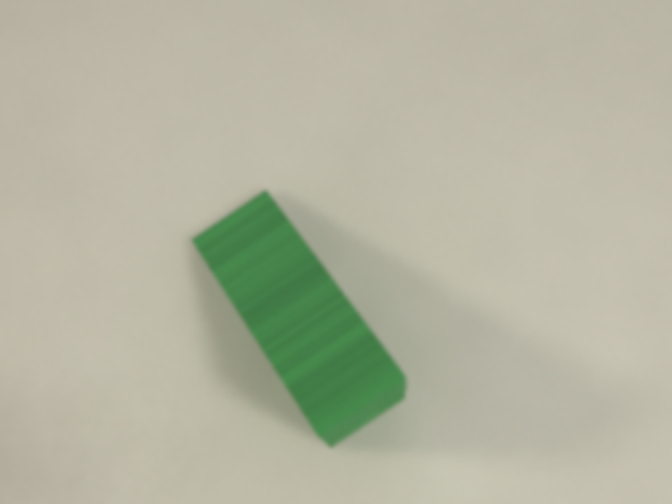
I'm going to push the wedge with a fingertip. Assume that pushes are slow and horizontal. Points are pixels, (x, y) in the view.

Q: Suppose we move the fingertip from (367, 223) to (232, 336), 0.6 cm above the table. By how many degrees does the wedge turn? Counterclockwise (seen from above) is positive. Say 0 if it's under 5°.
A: 55
